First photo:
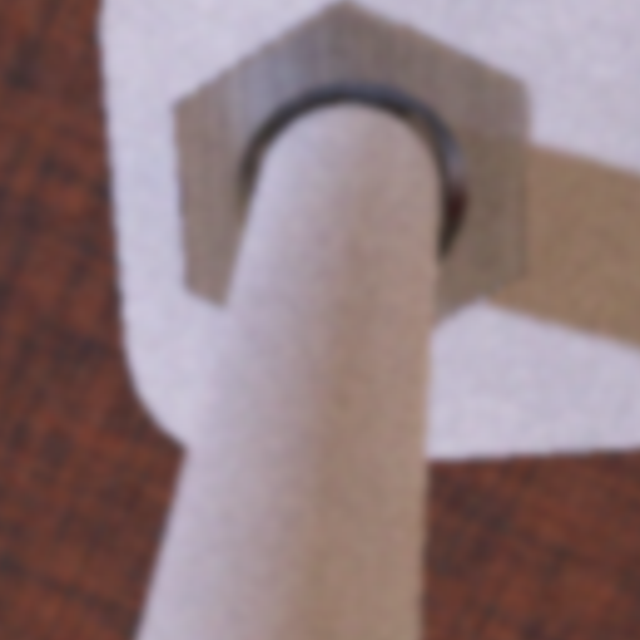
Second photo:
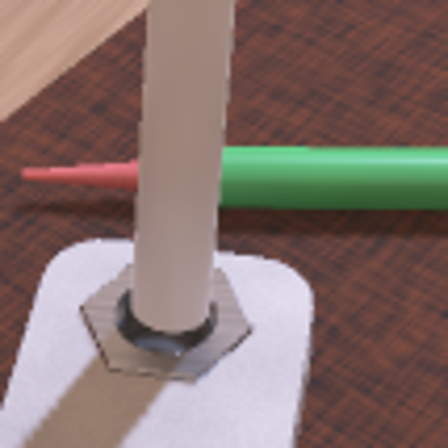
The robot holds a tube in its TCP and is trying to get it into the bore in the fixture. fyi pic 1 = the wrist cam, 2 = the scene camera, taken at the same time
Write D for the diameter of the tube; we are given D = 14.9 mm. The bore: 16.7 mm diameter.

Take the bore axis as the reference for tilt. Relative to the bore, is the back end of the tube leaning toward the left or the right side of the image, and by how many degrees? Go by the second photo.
Toward the right side, 4 degrees

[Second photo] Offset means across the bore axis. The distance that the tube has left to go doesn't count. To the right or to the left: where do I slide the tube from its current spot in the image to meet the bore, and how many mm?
To the left, 0.9 mm

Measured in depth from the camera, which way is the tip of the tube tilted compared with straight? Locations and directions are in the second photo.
Toward the camera

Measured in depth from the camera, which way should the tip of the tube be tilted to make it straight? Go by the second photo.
Away from the camera
